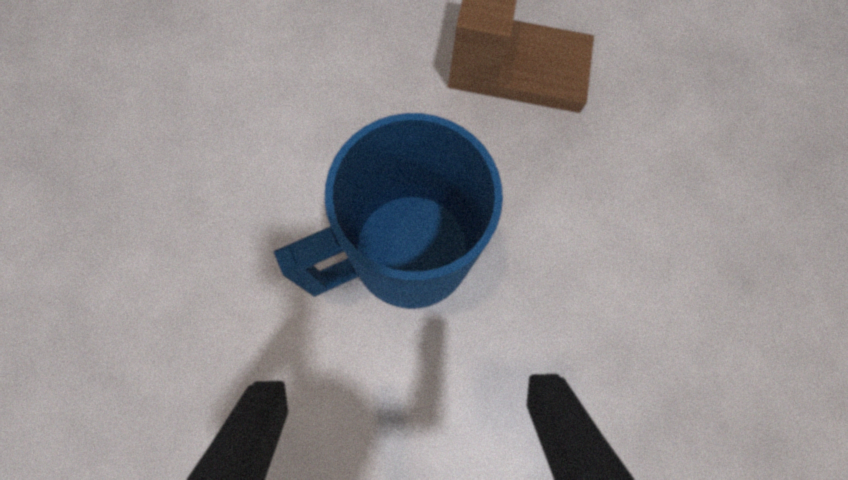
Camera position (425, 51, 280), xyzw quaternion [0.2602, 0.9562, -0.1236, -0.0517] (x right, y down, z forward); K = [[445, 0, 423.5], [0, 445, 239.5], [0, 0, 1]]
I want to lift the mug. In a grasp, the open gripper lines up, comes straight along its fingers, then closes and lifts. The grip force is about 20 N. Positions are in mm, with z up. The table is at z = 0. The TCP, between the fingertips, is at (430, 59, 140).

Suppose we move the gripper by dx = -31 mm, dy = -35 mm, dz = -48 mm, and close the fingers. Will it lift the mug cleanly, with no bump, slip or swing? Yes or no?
No

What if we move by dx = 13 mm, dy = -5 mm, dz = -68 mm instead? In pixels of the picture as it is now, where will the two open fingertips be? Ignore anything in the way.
(296, 391) and (458, 387)

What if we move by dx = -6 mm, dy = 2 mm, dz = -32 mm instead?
(328, 386) and (522, 381)

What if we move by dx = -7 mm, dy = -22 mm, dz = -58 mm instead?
(314, 330) and (477, 327)

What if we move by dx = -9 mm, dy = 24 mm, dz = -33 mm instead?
(362, 437) and (559, 431)

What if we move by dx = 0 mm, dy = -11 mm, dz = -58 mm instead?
(311, 362) and (477, 359)

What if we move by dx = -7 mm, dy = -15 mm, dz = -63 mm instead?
(323, 347) and (484, 343)

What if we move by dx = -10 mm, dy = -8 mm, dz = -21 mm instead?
(320, 355) and (523, 350)

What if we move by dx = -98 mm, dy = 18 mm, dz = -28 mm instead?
(561, 293) and (742, 290)
